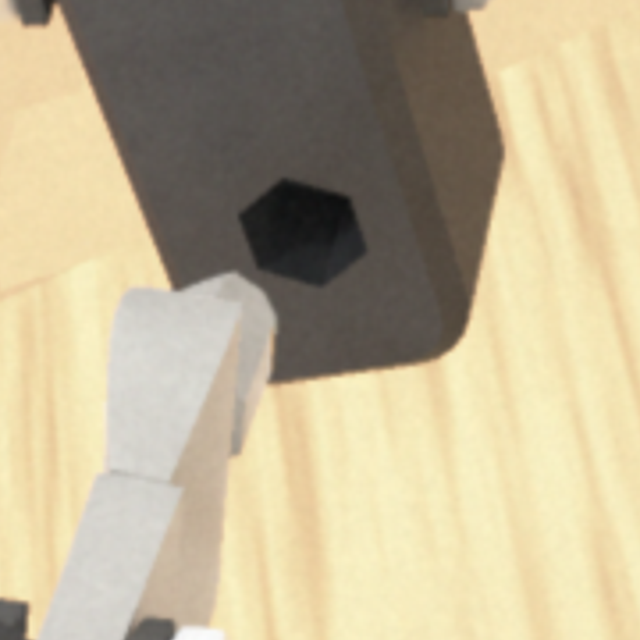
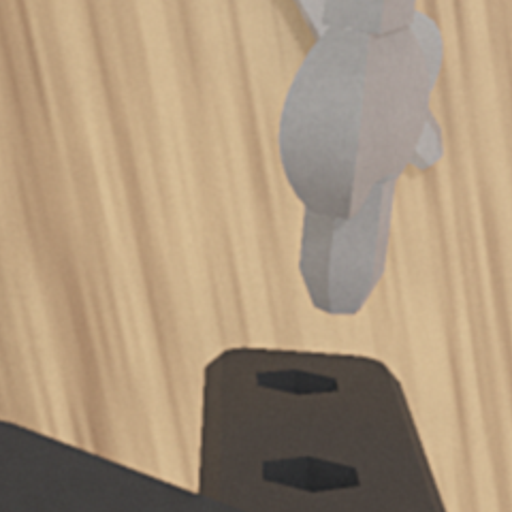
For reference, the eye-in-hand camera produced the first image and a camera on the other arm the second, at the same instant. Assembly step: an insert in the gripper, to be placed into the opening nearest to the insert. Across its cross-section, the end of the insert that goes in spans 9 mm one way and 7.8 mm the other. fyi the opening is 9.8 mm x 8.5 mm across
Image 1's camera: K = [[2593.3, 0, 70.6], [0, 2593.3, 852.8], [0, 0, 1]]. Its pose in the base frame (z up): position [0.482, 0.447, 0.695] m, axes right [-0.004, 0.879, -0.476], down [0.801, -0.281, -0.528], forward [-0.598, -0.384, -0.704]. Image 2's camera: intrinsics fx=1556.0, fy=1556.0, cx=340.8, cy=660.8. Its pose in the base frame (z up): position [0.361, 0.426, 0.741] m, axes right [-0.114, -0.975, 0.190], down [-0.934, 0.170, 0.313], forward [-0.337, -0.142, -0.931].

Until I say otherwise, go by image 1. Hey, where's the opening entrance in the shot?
[302, 233]
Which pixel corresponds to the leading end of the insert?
[231, 301]
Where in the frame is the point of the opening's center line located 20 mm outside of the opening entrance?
[251, 413]
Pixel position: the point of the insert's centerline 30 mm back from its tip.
[125, 576]
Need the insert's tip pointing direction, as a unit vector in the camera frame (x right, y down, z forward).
[0.26, -0.72, 0.65]
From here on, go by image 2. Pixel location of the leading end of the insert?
[337, 308]
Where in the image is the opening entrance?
[297, 381]
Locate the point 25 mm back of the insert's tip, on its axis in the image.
[366, 50]
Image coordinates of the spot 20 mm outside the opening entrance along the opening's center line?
[312, 186]
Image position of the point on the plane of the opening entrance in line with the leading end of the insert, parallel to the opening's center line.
[330, 386]
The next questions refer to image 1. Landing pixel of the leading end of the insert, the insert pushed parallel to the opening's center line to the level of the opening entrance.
[253, 229]
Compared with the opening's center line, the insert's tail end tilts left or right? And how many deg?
Left, 2.5 deg
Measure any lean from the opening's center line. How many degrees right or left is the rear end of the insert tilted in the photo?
2.5° left.
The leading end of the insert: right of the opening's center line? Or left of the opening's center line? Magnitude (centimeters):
Left, 0.35 cm
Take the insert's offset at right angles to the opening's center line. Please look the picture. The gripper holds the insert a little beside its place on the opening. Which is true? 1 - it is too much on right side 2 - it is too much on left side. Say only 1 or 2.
2
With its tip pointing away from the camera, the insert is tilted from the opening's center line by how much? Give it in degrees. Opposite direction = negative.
2.4
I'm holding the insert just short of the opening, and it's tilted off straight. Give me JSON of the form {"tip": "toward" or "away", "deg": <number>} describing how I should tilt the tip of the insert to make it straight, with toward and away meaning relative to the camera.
{"tip": "toward", "deg": 2.4}
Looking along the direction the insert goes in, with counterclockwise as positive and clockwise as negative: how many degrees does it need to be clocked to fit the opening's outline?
21.1°
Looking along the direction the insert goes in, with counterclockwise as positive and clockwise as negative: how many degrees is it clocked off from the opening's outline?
-21.1°
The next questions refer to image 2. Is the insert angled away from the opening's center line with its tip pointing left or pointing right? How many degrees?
Left, 1.2 deg
